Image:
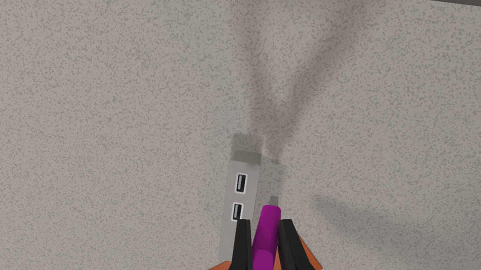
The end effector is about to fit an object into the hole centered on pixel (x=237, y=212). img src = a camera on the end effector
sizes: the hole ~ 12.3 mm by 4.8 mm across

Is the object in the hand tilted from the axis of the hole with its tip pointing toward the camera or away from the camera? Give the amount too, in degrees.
Toward, 4 deg
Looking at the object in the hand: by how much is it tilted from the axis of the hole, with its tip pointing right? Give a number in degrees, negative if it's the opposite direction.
8
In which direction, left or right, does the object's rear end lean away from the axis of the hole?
Left
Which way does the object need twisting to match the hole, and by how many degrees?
Clockwise, 7°
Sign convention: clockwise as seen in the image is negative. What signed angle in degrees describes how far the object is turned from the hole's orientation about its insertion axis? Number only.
7
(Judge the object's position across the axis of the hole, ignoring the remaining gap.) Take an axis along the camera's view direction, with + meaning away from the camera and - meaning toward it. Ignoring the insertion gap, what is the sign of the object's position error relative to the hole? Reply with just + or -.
-
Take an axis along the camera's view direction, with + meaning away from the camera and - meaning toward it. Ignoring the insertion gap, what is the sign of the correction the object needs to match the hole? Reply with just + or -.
+
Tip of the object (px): (274, 204)
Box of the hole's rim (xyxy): [232, 203, 241, 220]
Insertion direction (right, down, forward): [0.09, -0.31, 0.95]
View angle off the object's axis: 36 deg
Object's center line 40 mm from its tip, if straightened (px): (276, 253)
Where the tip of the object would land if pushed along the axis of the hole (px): (273, 194)
